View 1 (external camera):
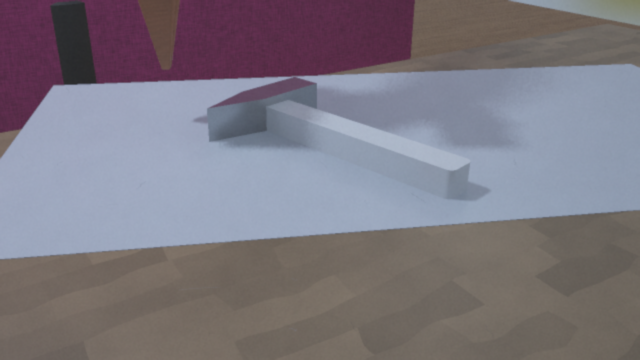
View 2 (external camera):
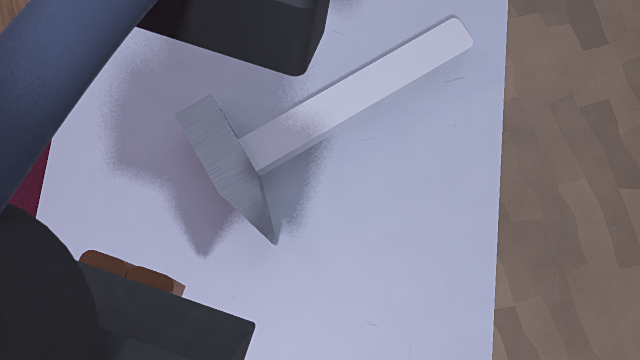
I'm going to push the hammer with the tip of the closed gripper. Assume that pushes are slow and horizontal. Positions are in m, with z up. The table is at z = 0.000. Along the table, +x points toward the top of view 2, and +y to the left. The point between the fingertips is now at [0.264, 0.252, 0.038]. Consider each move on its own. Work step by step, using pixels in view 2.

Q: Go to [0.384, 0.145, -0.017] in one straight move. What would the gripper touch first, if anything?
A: Path of the gripper's tip: [178, 289] to [379, 91]
Height above the table: 0.038 m to -0.017 m
After 0.048 m, a finger hits the hammer at [252, 218].
Answer: The hammer

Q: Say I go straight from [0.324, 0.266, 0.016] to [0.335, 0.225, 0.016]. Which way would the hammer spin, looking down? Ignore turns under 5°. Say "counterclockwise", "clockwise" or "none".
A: Center of mass: [241, 156]
Path: [170, 172] to [245, 154]
The line of the push goes through the center of mass.
That leaves almost no lever to turn it.
Answer: none
